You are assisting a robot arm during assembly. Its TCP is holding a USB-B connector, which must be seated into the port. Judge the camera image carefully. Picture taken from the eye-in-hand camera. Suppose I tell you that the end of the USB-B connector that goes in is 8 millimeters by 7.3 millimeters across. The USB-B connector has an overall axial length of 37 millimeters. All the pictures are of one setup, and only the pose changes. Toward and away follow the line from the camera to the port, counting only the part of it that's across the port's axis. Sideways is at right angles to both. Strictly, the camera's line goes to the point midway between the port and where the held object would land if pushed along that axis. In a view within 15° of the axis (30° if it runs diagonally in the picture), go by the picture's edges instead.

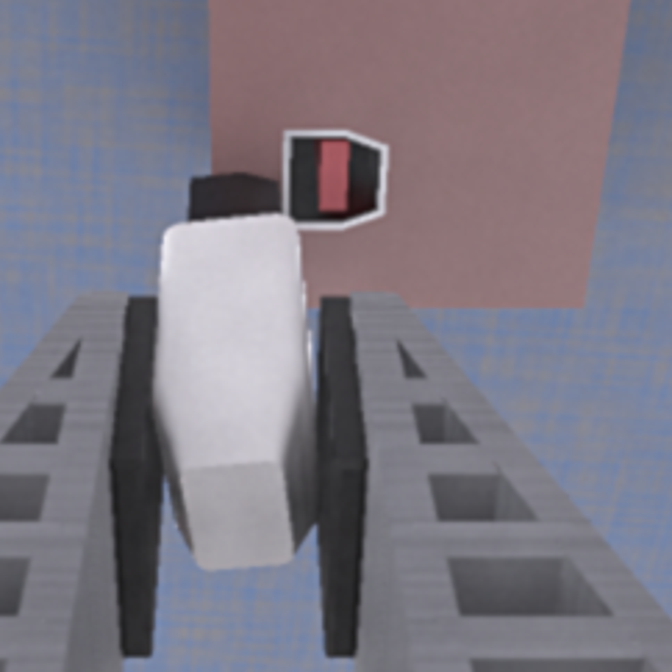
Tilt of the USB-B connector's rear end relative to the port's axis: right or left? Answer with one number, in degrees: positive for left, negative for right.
0
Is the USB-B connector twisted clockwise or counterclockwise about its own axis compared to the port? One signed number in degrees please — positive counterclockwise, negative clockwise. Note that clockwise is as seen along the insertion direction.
7
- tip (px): [239, 212]
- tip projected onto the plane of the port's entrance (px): [239, 210]
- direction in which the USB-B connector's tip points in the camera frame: [0.00, -0.54, 0.84]

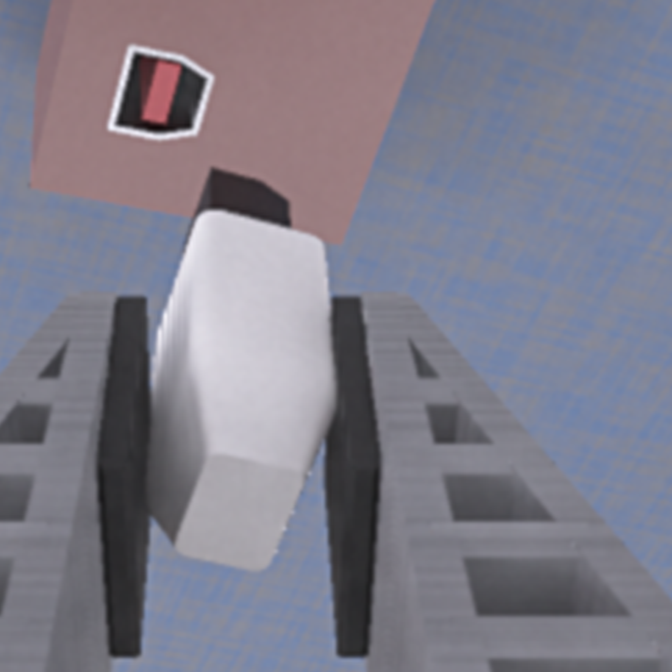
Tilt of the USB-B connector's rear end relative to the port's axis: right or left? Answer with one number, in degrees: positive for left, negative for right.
5
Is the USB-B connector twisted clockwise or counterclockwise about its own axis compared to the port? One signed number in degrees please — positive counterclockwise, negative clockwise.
-1
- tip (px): [238, 215]
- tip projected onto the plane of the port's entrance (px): [219, 98]
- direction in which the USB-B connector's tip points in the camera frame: [0.00, -0.53, 0.85]

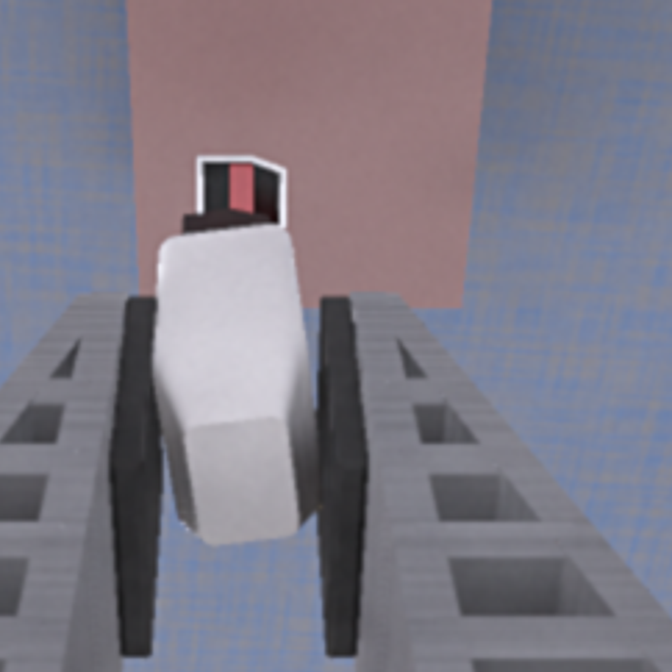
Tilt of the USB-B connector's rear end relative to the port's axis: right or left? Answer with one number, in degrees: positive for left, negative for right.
-1
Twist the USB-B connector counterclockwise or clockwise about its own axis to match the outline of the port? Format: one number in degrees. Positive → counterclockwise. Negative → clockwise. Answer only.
-7
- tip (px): [231, 250]
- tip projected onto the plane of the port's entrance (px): [231, 160]
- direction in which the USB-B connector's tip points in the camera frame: [-0.02, -0.39, 0.92]

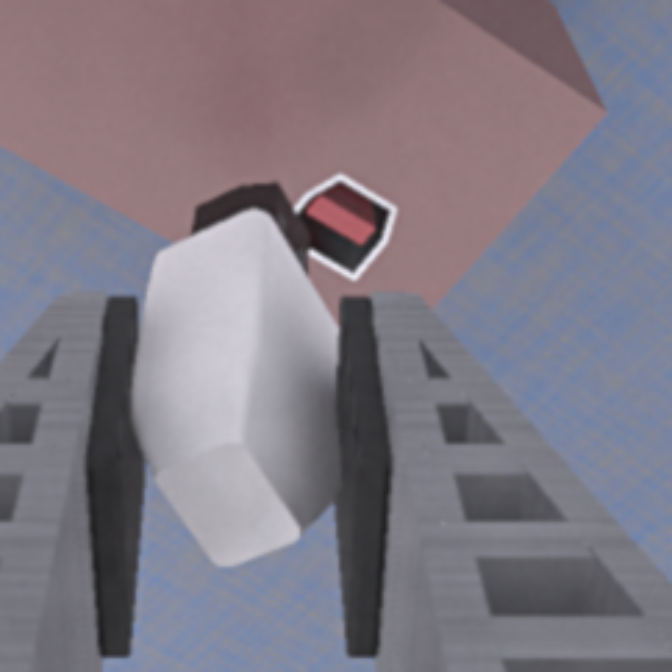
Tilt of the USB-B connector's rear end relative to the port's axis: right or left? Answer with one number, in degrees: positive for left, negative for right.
3
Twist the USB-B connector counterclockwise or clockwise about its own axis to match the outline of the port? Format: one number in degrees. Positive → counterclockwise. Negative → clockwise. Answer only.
27
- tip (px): [256, 224]
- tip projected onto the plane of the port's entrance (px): [255, 170]
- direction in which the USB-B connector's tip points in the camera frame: [0.06, -0.49, 0.87]

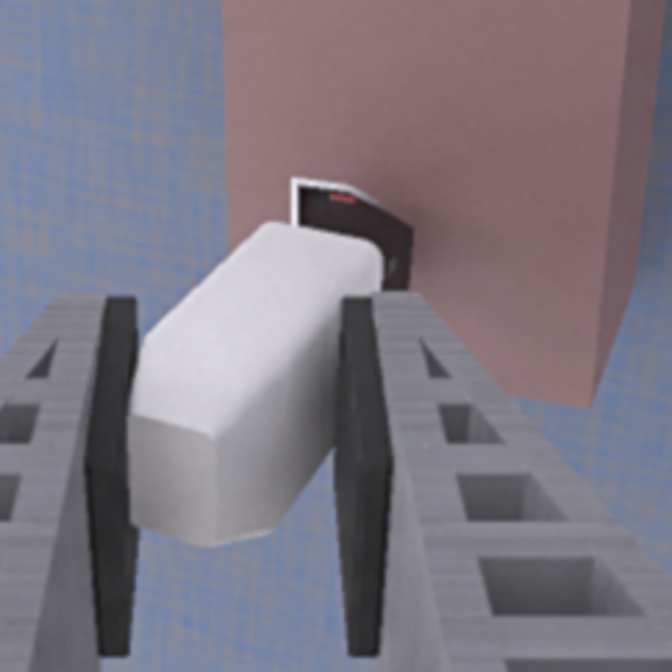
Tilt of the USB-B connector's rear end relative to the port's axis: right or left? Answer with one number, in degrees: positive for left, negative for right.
2
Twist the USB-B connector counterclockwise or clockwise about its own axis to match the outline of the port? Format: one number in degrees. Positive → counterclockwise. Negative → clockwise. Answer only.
2
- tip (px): [371, 248]
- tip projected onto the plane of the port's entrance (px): [377, 241]
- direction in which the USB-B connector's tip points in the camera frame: [0.42, -0.40, 0.82]

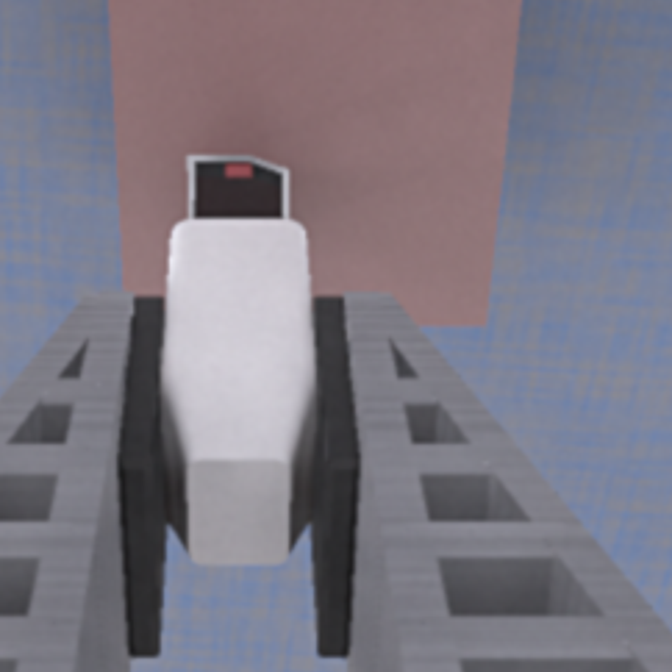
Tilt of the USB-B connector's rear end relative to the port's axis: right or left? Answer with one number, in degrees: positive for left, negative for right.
0
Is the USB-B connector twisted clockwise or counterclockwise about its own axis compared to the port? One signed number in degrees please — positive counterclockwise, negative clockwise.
0
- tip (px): [238, 215]
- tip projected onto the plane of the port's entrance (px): [238, 203]
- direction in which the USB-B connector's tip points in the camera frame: [0.00, -0.53, 0.85]

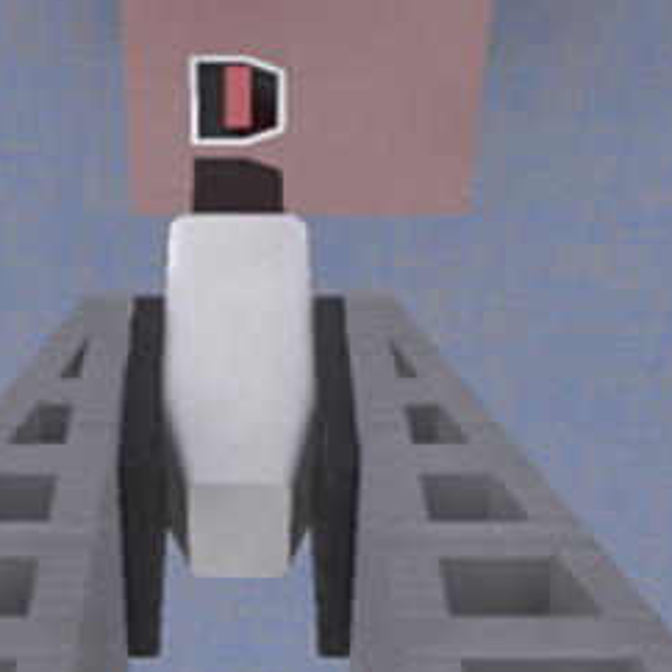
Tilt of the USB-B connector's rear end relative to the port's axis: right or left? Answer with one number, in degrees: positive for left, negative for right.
0
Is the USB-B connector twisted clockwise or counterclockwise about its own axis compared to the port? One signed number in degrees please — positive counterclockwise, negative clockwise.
0
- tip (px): [238, 195]
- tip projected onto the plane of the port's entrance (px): [238, 101]
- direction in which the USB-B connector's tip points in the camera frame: [0.00, -0.61, 0.80]

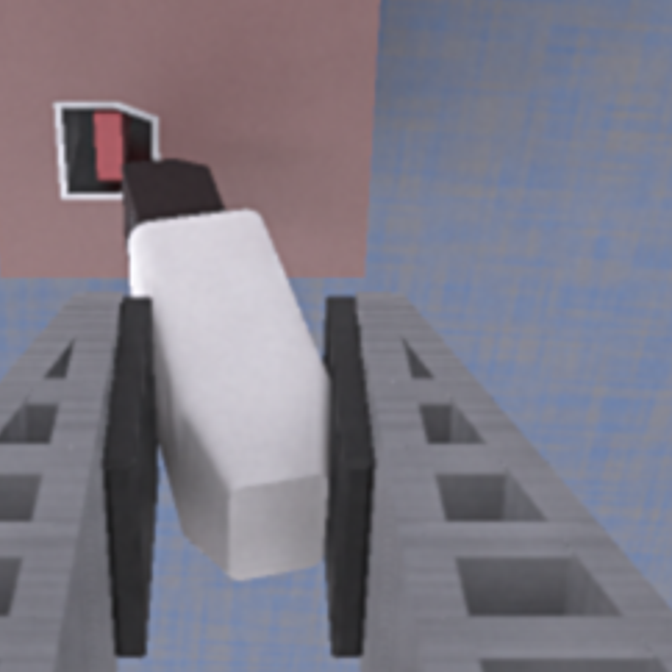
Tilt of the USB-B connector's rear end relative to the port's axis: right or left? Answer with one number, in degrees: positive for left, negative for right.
-14
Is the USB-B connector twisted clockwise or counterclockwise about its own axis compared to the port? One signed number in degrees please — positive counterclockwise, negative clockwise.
0
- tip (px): [165, 196]
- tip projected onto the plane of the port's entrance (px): [167, 171]
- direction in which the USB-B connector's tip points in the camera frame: [-0.23, -0.60, 0.77]
